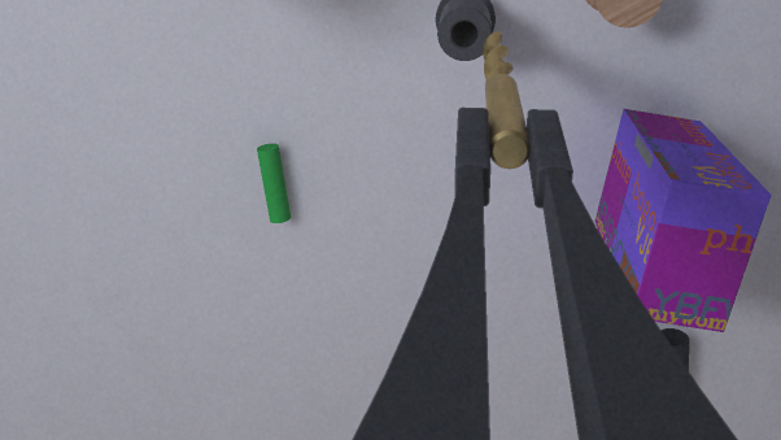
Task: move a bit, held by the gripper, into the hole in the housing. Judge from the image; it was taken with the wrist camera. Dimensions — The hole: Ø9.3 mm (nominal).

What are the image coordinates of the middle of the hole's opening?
(464, 34)
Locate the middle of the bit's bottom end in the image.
(494, 42)
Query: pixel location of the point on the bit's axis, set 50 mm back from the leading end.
(500, 80)
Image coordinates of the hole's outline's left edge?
(451, 34)
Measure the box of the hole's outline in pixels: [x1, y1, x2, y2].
[451, 21, 478, 47]
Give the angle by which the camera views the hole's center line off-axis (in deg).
12°
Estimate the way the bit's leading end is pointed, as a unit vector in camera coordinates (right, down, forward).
[0.03, -0.34, 0.94]
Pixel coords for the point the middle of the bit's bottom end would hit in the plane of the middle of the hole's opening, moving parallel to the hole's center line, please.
(494, 42)
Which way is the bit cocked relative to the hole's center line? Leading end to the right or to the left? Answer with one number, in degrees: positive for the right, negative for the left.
0
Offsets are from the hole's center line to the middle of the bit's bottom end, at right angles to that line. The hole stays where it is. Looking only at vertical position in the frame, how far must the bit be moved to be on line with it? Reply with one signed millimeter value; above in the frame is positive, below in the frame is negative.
+3 mm
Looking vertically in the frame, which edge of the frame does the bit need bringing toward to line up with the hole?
The top edge
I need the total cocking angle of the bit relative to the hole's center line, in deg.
0°
